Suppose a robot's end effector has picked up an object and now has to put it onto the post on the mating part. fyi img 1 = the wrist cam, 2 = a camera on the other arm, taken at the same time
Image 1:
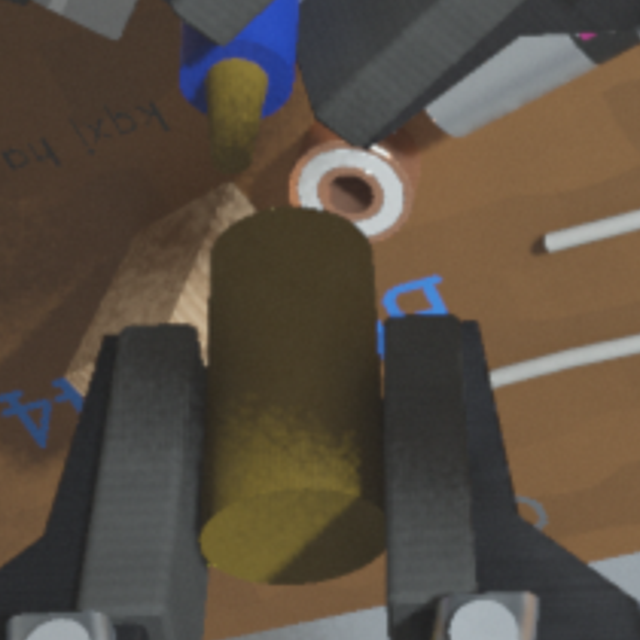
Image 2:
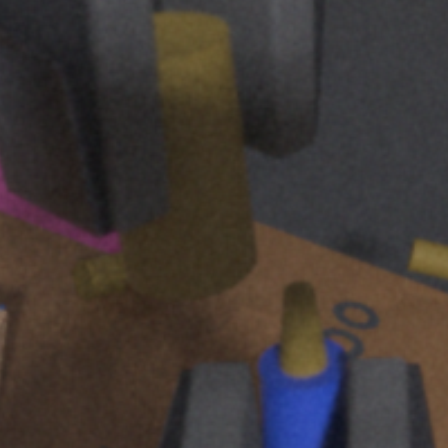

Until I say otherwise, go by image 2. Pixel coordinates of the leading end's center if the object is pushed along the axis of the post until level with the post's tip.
[193, 269]
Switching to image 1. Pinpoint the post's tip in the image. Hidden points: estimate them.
[231, 160]
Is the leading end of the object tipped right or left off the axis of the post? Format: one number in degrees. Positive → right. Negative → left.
-1.7
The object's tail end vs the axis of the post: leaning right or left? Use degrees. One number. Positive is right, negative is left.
1.7
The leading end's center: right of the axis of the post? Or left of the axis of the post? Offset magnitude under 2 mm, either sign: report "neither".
right
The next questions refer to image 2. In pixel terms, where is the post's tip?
[298, 289]
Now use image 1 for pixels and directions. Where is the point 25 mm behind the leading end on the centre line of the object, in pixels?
[296, 500]
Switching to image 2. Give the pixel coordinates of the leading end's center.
[193, 266]
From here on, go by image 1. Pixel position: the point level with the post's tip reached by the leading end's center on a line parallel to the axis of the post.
[291, 253]
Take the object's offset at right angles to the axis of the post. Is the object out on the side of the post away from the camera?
Yes
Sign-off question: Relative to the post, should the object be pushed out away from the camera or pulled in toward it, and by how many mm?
In toward the camera, 12.1 mm
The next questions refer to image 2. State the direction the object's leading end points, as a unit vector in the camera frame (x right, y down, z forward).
[0.04, 0.89, 0.45]
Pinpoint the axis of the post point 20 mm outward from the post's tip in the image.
[288, 128]
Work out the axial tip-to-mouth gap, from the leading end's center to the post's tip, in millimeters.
0.4 mm
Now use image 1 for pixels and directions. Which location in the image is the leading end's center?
[291, 257]
